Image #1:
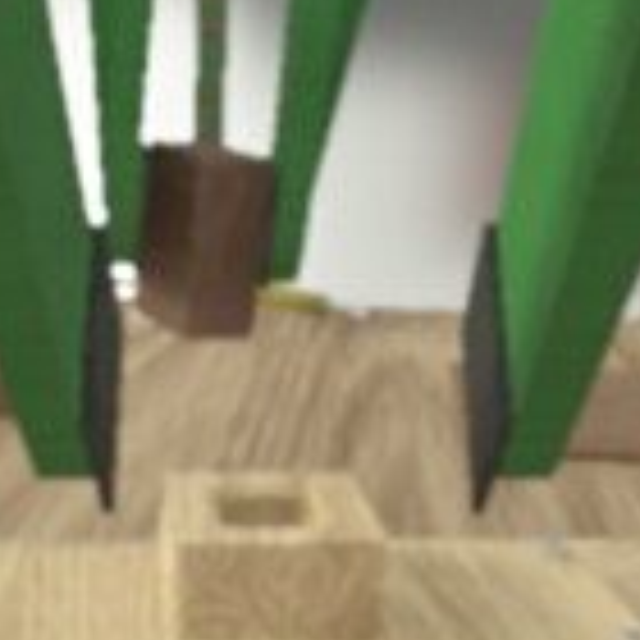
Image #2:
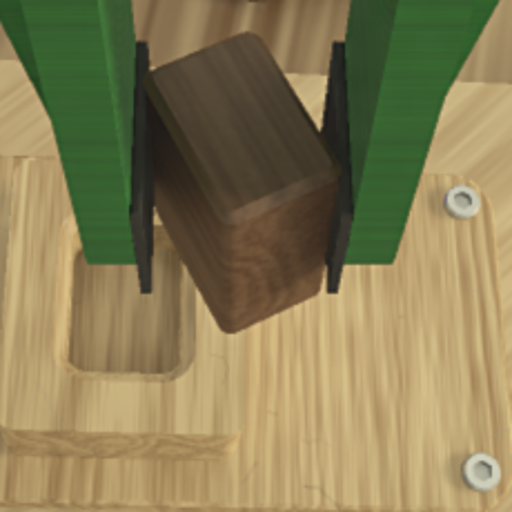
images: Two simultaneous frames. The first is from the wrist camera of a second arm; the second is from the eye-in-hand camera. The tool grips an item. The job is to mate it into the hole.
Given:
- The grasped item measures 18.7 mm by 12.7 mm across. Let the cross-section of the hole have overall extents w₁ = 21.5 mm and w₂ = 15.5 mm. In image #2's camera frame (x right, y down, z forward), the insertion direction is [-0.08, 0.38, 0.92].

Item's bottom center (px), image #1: (191, 326)
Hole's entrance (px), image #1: (268, 504)
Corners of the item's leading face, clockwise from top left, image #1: (136, 313), (194, 311), (248, 339), (188, 341)
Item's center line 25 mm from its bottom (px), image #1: (208, 166)
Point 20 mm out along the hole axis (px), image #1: (272, 382)
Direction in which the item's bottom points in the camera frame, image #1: [-0.12, 0.94, 0.32]
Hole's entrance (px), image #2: (126, 292)
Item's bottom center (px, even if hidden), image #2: (237, 250)
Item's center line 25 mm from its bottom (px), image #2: (240, 134)
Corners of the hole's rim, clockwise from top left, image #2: (72, 216), (185, 221), (182, 371), (63, 367)
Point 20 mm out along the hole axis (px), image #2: (127, 235)
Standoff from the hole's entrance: 28 mm
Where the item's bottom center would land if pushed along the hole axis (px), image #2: (218, 327)
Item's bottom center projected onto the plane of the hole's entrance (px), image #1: (189, 496)
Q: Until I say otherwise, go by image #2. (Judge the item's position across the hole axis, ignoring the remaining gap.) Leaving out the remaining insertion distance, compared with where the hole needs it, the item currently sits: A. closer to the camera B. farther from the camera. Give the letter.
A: A
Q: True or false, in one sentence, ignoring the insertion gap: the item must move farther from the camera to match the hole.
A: True, it must move farther from the camera.
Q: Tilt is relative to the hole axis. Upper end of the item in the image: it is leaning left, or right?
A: left
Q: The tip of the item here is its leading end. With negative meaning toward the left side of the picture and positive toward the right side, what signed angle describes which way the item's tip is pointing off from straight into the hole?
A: +5°
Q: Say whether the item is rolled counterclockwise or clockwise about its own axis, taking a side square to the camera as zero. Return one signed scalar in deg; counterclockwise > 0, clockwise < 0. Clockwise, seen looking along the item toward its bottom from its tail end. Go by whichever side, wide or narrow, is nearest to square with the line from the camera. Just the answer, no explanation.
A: 28
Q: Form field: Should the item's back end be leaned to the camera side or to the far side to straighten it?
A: The back end should be leaned 4° to the camera side.
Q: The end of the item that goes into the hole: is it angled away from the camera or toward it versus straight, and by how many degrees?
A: Toward the camera, 4°
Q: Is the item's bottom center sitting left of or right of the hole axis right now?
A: Right
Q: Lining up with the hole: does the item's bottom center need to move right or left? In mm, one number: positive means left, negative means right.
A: 13
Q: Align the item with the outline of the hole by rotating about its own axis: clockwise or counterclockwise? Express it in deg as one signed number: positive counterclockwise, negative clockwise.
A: -27
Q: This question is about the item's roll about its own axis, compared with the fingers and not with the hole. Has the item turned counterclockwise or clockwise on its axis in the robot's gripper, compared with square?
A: Counterclockwise
